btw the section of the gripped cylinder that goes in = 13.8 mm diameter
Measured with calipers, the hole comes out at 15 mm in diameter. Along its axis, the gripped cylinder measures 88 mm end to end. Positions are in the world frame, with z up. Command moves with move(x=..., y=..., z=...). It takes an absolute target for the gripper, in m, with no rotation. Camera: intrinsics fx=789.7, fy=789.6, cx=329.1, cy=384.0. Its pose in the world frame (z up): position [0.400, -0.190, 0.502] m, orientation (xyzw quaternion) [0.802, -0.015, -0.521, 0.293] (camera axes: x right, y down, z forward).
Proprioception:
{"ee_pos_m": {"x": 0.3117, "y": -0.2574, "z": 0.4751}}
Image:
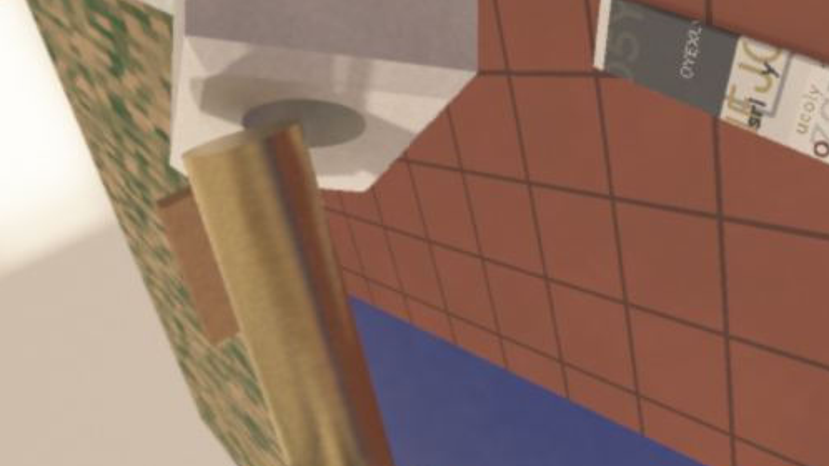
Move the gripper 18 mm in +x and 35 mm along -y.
move(x=0.3297, y=-0.2924, z=0.4751)
